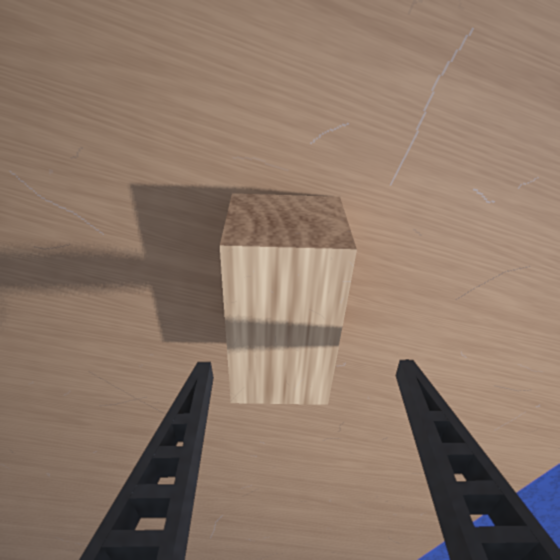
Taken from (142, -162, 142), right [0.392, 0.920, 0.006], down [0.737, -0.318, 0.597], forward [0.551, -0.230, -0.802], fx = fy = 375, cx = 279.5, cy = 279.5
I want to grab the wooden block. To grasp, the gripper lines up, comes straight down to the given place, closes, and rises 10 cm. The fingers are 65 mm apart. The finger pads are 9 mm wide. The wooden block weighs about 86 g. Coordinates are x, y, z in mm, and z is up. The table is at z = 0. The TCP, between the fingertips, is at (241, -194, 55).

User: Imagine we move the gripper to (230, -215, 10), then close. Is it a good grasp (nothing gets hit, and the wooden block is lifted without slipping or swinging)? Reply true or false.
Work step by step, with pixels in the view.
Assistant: Open fingertips: (172, 288) and (318, 286)
Their height above the table: 10 mm
Way in: a finger hits the wooden block at (325, 343).
Answer: false

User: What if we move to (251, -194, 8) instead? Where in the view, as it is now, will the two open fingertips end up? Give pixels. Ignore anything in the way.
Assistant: (236, 302) and (376, 301)

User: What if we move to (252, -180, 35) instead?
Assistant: (262, 340) and (424, 338)

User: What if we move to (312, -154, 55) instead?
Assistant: (373, 445) and (523, 444)

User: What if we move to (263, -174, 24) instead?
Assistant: (286, 333) and (434, 332)

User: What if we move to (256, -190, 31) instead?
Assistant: (246, 344) and (400, 342)

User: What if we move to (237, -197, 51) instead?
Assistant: (200, 356) and (382, 354)

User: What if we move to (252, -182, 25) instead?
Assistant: (260, 323) and (413, 321)
